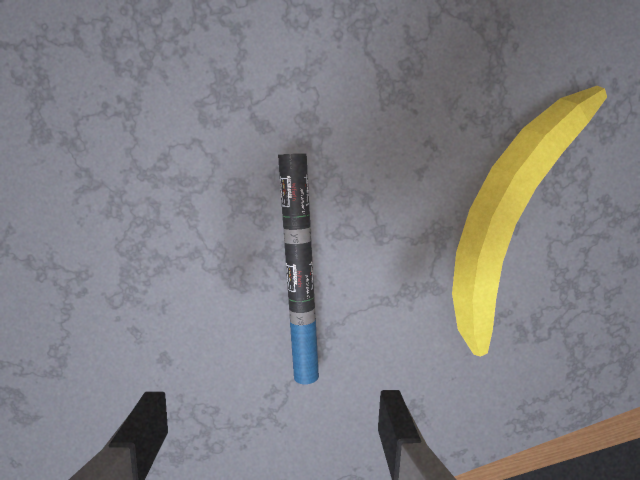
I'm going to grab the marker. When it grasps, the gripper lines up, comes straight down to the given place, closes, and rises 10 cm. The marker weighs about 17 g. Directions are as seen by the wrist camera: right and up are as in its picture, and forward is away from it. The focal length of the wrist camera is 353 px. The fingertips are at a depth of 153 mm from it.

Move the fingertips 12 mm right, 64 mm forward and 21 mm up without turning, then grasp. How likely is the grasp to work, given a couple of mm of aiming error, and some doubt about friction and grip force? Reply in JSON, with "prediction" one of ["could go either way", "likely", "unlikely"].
{"prediction": "could go either way"}

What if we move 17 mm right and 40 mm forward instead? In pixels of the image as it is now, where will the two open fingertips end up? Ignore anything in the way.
(230, 376) and (397, 375)

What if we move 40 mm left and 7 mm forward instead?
(83, 404) and (288, 402)

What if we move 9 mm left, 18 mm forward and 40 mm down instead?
(165, 476) and (354, 472)

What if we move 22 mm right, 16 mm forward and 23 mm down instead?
(228, 443) and (418, 441)
